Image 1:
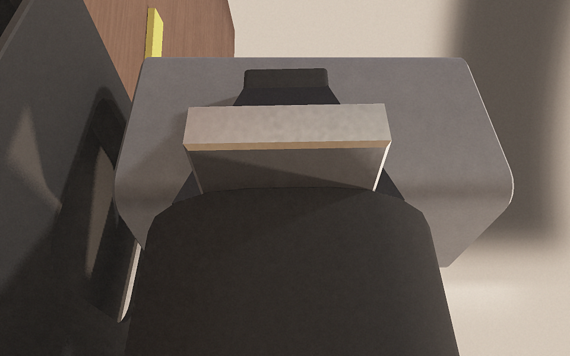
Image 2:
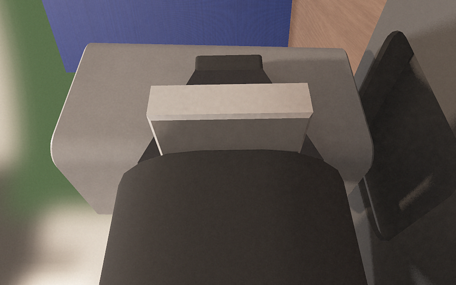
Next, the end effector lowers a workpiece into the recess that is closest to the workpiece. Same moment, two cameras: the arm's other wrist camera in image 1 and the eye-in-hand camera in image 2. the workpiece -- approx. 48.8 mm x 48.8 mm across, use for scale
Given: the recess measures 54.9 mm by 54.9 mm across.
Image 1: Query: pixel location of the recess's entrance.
[118, 214]
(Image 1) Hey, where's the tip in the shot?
[152, 169]
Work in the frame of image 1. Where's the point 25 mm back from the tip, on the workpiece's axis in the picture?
[238, 168]
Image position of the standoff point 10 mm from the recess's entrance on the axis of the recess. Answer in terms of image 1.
[151, 214]
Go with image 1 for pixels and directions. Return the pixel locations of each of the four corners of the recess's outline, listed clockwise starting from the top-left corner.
[104, 82], [158, 186], [130, 330], [40, 269]
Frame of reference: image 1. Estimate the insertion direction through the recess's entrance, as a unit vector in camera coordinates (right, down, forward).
[-1.00, 0.01, 0.01]
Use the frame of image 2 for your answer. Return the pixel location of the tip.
[335, 136]
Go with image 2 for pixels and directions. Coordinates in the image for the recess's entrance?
[386, 141]
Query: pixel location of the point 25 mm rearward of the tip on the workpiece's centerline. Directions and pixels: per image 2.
[268, 135]
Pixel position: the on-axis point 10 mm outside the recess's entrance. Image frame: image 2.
[355, 142]
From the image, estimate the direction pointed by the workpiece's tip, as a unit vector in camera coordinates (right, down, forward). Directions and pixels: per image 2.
[1.00, 0.02, 0.02]
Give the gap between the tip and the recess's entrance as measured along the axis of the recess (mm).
11.9
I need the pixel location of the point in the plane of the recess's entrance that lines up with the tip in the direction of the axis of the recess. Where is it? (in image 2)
[367, 135]
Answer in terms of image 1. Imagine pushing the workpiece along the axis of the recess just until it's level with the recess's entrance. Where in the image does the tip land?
[112, 170]
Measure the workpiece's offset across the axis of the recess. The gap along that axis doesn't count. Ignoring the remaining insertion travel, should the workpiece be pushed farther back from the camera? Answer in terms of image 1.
Yes.
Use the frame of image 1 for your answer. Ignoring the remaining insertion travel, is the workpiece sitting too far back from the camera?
No.
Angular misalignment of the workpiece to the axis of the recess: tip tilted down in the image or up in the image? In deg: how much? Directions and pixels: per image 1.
0.2° up
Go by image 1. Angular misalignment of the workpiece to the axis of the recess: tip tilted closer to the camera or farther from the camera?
Closer
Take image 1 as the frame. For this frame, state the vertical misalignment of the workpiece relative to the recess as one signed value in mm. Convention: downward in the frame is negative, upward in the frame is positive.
+13.3 mm
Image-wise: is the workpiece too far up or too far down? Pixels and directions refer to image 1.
Too far up
